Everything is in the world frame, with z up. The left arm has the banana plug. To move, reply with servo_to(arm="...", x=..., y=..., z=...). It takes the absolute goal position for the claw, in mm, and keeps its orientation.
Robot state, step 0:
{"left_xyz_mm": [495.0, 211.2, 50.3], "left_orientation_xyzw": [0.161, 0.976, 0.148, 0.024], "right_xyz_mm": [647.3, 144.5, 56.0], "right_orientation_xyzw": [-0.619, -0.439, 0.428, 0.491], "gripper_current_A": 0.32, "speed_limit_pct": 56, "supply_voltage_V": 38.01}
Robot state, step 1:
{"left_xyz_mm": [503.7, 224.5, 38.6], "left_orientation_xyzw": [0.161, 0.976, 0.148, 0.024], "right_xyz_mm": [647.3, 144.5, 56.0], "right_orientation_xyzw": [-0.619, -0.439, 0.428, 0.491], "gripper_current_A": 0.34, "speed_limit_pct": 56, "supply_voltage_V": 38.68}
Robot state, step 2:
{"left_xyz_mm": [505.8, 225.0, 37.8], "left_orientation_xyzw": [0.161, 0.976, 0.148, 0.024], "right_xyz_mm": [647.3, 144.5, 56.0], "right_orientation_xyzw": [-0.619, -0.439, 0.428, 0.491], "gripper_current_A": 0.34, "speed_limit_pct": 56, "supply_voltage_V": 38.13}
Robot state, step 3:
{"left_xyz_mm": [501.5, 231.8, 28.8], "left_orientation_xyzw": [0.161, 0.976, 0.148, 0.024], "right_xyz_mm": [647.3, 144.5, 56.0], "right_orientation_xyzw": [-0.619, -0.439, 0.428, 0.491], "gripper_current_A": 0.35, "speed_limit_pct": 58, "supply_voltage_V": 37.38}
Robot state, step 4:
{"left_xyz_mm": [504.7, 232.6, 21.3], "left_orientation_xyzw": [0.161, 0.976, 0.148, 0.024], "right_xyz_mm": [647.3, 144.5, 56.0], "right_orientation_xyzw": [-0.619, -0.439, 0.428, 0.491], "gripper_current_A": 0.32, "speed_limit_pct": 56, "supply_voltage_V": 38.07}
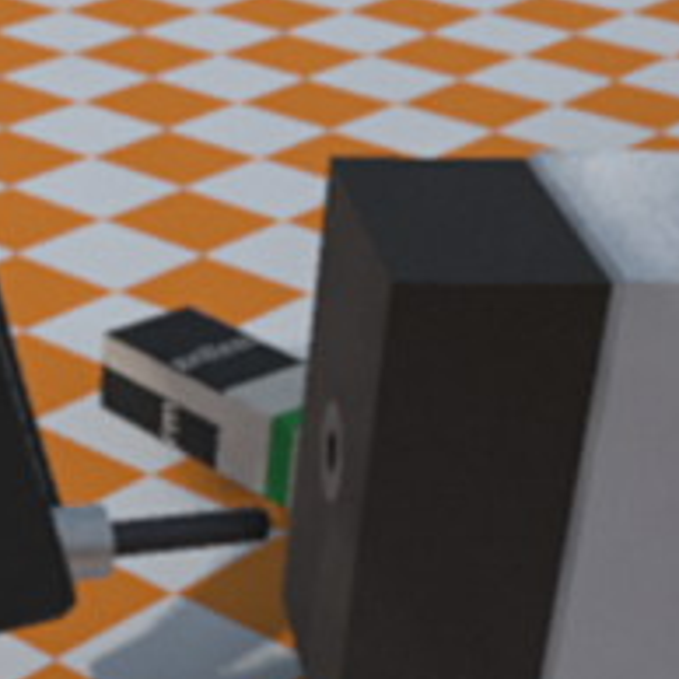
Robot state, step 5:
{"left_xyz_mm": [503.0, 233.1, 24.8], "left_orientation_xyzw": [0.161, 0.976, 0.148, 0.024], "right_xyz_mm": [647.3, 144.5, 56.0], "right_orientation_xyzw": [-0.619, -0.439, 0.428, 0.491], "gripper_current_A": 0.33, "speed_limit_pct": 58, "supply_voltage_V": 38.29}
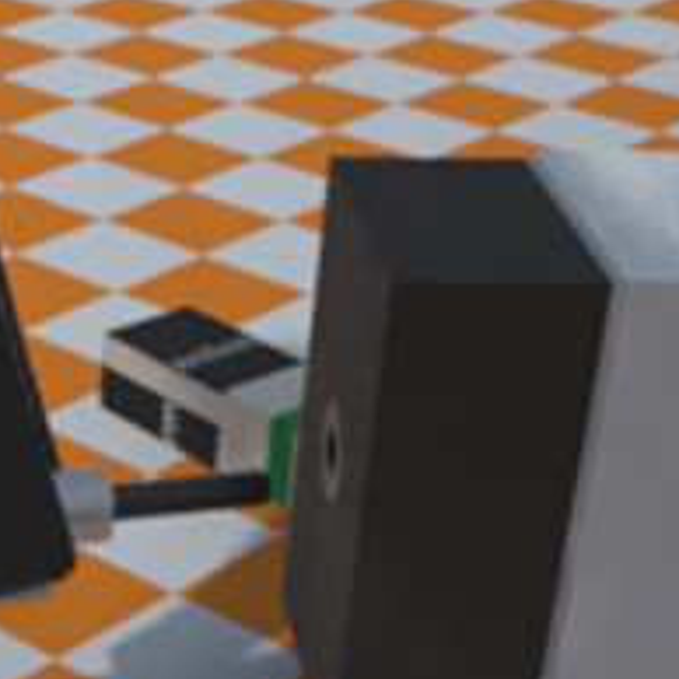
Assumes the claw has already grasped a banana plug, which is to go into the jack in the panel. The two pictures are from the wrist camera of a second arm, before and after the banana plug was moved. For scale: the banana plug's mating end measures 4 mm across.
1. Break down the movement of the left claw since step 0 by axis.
[8.0, 21.9, -25.5]
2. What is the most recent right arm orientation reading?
[-0.619, -0.439, 0.428, 0.491]
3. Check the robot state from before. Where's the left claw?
[503.0, 233.1, 24.8]
